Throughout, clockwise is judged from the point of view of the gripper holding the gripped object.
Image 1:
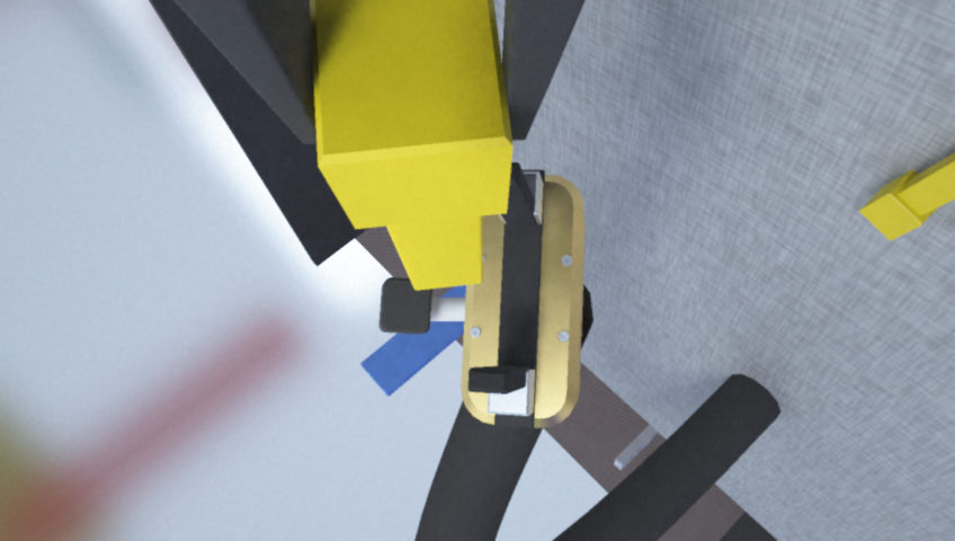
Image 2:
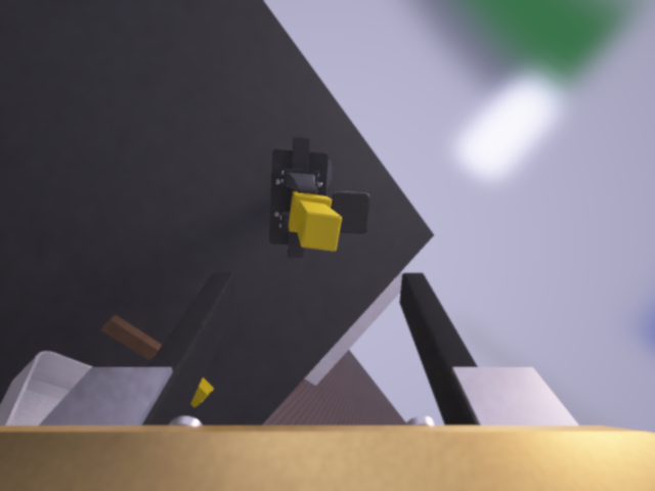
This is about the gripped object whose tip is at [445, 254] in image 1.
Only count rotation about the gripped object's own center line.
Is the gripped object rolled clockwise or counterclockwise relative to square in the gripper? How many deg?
5.1 degrees counterclockwise
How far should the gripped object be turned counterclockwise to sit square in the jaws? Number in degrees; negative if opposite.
-5.1
